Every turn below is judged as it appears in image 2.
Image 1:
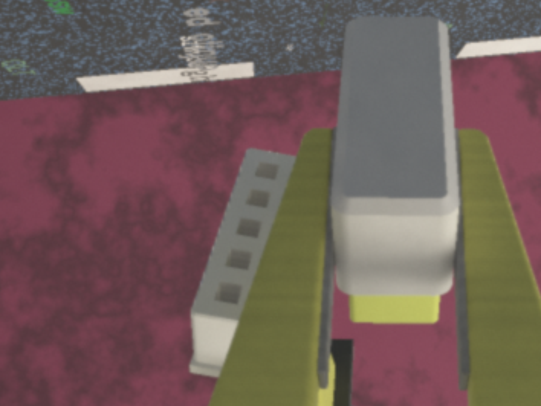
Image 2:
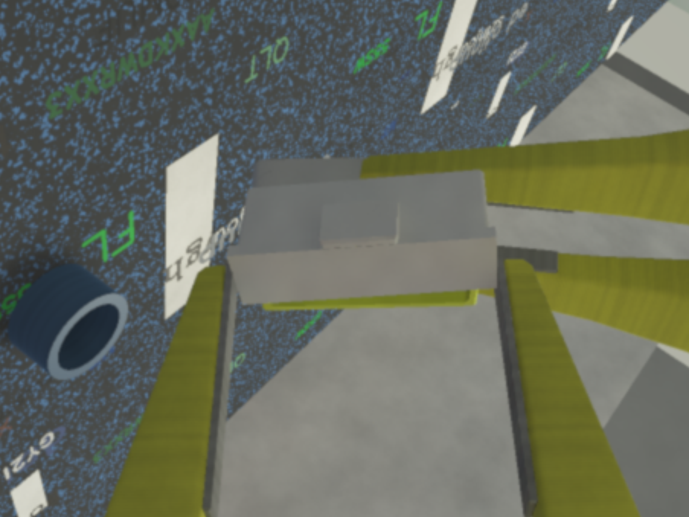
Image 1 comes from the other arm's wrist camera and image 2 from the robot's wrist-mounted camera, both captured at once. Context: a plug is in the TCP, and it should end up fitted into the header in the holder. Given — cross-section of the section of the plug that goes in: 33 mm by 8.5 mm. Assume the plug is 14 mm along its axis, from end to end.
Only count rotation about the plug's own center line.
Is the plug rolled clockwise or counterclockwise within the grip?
counterclockwise
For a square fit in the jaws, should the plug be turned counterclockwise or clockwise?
clockwise
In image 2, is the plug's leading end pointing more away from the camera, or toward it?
away
